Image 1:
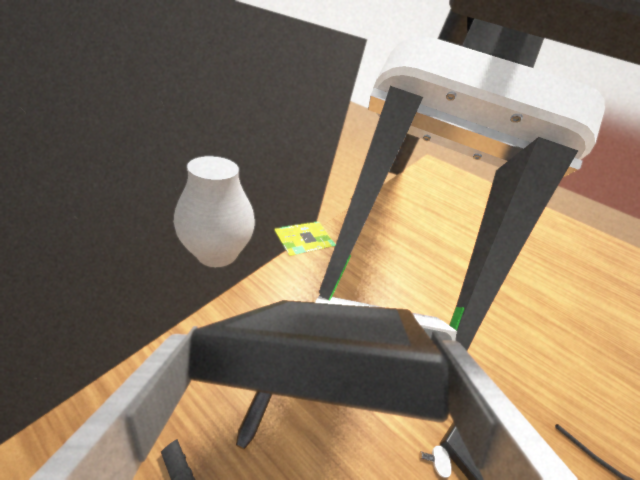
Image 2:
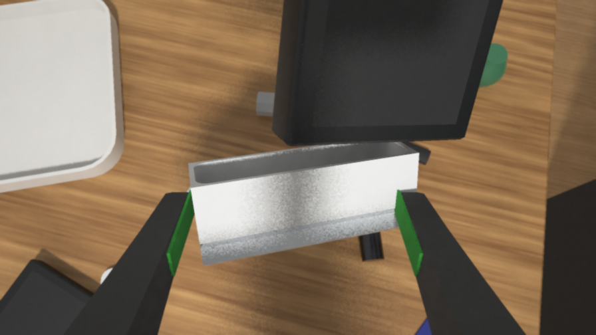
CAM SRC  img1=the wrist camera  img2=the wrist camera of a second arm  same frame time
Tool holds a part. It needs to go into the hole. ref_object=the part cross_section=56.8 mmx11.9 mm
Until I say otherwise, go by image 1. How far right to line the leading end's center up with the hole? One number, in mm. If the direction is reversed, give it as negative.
14.5
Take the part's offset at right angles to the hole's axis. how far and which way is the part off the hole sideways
14.5 mm left
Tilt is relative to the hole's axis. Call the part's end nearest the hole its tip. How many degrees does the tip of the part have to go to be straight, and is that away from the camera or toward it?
6°, toward the camera
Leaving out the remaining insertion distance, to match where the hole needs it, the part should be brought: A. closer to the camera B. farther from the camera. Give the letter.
B
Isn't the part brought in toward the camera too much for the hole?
Yes
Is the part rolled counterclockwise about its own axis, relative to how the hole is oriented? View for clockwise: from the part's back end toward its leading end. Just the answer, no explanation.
yes
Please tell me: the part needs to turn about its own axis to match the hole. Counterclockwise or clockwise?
clockwise
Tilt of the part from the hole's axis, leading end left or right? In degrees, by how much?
right, 7°
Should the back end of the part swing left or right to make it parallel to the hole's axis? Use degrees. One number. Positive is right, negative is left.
7
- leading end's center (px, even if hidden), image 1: (341, 318)
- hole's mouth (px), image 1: (380, 337)
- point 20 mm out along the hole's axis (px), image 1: (389, 356)
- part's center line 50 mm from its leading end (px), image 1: (310, 359)
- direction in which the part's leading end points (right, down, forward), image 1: [0.23, 0.13, 0.96]
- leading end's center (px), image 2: (373, 136)
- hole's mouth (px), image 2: (302, 158)
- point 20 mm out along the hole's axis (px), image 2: (299, 87)
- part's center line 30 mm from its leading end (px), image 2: (396, 21)
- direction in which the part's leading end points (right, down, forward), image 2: [-0.11, 0.92, 0.38]
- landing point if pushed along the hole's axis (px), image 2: (373, 156)
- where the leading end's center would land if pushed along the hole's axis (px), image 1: (341, 314)
